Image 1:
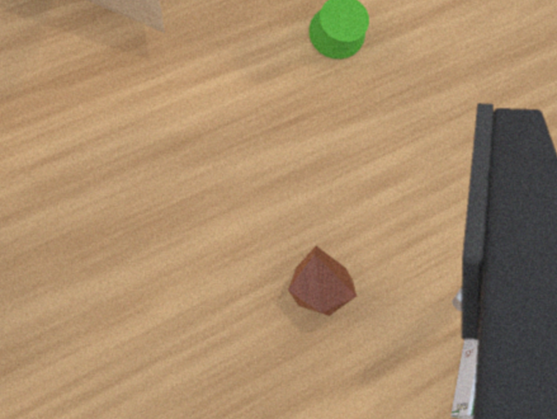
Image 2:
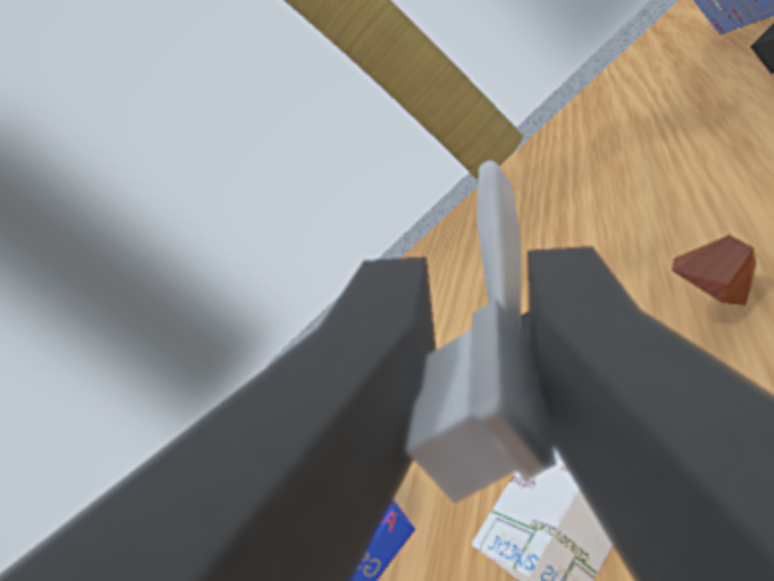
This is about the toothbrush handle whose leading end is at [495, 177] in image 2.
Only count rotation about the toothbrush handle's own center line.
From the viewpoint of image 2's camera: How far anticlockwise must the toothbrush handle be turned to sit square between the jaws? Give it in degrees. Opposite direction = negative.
-32
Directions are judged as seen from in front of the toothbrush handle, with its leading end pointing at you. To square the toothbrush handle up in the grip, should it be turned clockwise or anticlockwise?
anticlockwise
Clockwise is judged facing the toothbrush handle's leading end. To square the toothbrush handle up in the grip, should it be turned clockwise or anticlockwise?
anticlockwise
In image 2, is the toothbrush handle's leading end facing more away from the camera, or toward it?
away
